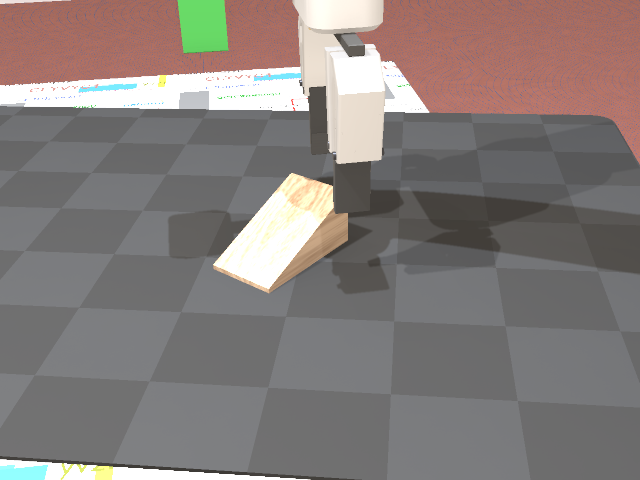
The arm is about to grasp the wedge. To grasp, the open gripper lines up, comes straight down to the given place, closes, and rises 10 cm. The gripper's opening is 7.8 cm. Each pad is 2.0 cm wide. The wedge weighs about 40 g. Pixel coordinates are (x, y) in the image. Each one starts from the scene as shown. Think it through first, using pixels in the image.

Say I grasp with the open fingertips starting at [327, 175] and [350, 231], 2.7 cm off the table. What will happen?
Way in: clear.
The fingers overlap it by 0.9 cm from their tips.
They meet a corner or a slope.
That's too steep for friction to hold.
Answer: It slips out of the fingers as they lift.

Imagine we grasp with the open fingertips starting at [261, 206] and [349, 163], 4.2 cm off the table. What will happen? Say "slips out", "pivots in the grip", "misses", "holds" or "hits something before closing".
Way in: clear.
Between the pads: nothing. They close 0.7 cm short of it.
Answer: misses
